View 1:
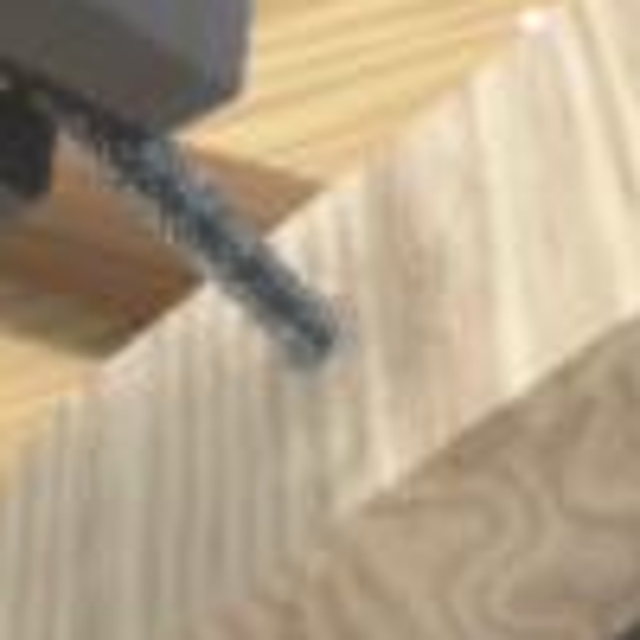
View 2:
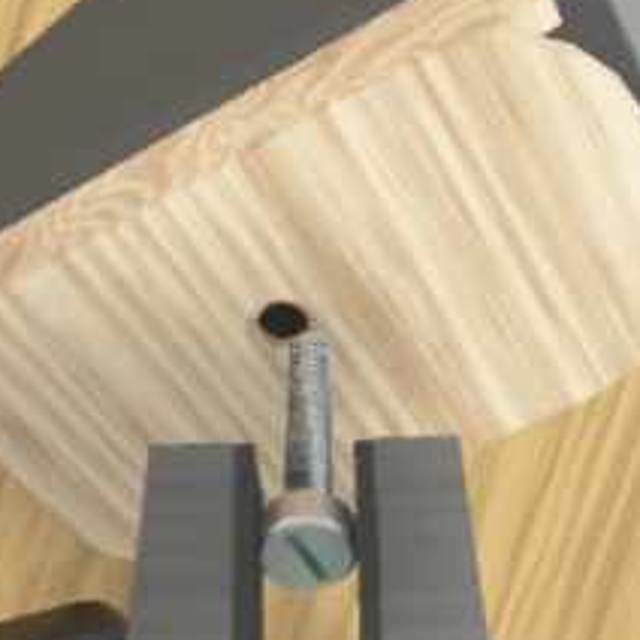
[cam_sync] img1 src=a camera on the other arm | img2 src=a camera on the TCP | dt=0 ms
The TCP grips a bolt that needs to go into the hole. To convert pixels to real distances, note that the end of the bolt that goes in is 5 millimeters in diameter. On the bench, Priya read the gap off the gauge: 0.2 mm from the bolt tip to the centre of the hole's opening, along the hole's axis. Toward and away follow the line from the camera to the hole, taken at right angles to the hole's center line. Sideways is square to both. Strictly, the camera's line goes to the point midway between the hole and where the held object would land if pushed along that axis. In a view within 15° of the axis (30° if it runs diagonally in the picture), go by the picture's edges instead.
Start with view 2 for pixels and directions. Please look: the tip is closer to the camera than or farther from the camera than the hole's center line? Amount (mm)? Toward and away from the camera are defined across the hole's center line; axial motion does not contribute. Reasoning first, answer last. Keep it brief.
View 2: tip at x=310, y=349, hole at x=282, y=330
View 1: tip at x=321, y=347, hole at x=306, y=334
Let g be the gap along the axis, d the offset away from view 2's camera, and s the offset to the right in view 2
s ≈ 3.2 mm
In view 2 it looks 1.9 mm out along the axis: 0.55 g + 0.83 d - 0.02 s = 1.9
In view 1 it looks -1.4 mm out along the axis: 0.92 g - 0.24 d - 0.31 s = -1.4
Solving: g = 0.1 mm, d = 2.3 mm
Answer: 2.3 mm farther
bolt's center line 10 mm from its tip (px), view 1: x=229, y=252
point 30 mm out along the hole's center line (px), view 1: x=18, y=36
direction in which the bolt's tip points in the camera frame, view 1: [0.65, 0.59, 0.48]
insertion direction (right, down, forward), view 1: [0.65, 0.59, 0.48]
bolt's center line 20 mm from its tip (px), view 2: x=308, y=462
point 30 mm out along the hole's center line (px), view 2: x=276, y=508
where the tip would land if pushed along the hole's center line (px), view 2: x=310, y=348
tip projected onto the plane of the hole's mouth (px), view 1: x=322, y=348
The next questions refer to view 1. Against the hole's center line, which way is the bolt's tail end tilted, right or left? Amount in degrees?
0 deg
